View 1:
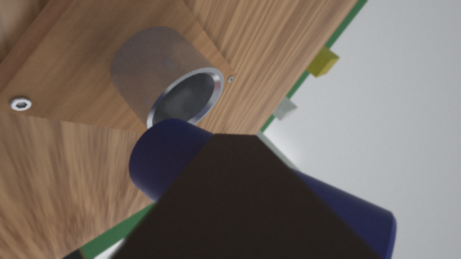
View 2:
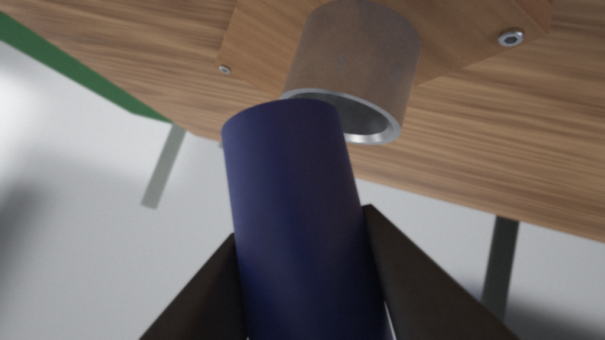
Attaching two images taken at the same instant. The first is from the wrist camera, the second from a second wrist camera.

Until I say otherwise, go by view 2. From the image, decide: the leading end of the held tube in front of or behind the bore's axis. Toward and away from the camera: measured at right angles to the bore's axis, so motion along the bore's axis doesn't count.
In front
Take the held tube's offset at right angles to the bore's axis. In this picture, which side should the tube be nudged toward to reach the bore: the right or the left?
It should be nudged toward the right.
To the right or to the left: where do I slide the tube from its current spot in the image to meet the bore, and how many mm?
To the right, 15 mm
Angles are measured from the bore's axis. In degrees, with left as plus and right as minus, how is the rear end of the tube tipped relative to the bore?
-27°
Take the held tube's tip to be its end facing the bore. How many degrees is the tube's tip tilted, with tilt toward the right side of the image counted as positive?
-27°
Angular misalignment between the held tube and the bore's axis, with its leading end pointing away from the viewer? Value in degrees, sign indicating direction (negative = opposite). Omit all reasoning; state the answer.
+6
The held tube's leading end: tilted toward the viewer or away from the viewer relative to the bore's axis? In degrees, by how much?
Away, 6°
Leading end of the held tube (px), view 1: (167, 155)
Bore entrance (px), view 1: (189, 105)
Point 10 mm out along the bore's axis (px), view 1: (203, 121)
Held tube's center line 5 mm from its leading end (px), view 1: (174, 160)
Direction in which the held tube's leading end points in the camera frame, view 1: [-0.78, -0.31, 0.55]
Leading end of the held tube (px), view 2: (281, 128)
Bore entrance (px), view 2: (337, 121)
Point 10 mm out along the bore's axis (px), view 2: (329, 149)
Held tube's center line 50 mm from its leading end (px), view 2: (319, 332)
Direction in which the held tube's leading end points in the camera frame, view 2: [-0.19, -0.95, 0.24]
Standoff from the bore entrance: 12 mm
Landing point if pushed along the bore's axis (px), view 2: (294, 88)
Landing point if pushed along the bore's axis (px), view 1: (150, 134)
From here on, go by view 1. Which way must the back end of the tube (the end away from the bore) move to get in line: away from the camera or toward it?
Away from the camera
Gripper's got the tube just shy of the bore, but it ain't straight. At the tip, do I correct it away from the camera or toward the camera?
Toward
